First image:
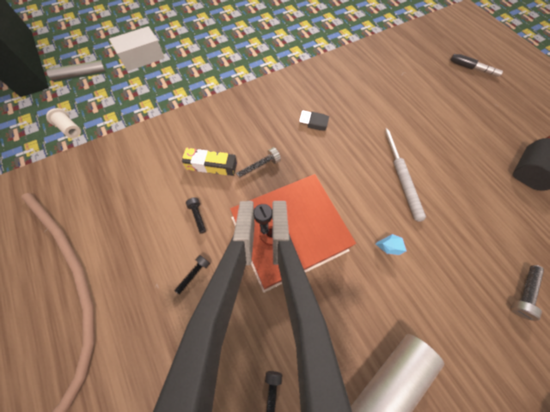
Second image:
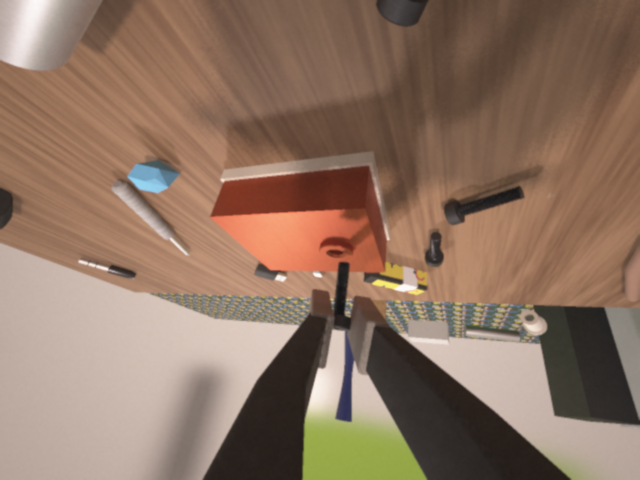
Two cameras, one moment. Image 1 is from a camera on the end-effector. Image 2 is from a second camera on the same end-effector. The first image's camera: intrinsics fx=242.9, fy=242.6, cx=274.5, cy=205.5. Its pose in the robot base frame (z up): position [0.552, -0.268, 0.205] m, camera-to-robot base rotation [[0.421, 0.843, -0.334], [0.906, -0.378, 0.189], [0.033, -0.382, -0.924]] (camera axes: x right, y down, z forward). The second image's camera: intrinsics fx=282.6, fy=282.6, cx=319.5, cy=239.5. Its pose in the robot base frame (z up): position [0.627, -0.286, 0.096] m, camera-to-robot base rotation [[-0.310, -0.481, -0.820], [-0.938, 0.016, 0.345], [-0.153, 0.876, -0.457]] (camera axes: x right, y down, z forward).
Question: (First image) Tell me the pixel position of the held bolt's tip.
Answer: (264, 230)
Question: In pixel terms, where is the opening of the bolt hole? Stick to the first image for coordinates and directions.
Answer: (271, 232)
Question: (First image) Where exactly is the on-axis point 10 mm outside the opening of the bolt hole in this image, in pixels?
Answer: (271, 228)
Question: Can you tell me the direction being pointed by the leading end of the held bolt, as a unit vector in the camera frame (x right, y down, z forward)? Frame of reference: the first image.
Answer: [-0.01, 0.44, 0.90]
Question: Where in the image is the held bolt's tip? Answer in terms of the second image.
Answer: (344, 263)
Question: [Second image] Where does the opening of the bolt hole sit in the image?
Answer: (335, 253)
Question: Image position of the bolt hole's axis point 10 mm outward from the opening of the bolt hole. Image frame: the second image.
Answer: (333, 272)
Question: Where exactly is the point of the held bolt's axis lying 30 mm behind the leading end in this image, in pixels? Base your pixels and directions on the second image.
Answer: (337, 327)
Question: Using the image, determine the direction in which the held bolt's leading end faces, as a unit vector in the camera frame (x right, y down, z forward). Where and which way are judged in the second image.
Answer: [0.14, -0.91, 0.40]
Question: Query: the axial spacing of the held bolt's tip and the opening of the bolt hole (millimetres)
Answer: 4 mm
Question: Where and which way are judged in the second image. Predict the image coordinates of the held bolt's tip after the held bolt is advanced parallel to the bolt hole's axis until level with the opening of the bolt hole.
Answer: (345, 255)
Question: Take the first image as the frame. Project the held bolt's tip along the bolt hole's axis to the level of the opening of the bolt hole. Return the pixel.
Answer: (264, 232)
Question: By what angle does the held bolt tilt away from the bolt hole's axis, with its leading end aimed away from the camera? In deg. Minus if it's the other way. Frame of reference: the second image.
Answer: -4
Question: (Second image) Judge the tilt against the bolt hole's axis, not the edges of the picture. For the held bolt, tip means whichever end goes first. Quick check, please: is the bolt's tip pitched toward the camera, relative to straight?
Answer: Yes
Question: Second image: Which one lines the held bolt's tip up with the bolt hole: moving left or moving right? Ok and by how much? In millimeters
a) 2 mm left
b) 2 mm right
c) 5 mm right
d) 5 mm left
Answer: d
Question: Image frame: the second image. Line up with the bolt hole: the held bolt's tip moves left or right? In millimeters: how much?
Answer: left, 5 mm
